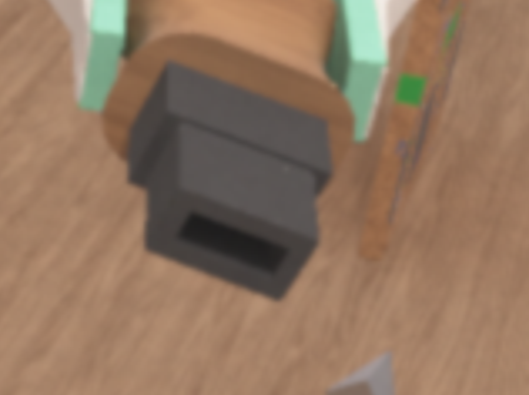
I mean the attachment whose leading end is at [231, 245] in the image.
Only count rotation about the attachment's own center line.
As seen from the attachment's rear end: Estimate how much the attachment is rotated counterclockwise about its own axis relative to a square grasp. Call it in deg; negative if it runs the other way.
+16

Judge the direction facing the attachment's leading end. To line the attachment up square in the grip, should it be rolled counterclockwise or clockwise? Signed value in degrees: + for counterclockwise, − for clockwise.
+16

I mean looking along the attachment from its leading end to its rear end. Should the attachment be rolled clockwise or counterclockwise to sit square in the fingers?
Counterclockwise

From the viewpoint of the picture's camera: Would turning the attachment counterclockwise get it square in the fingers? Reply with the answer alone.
Yes
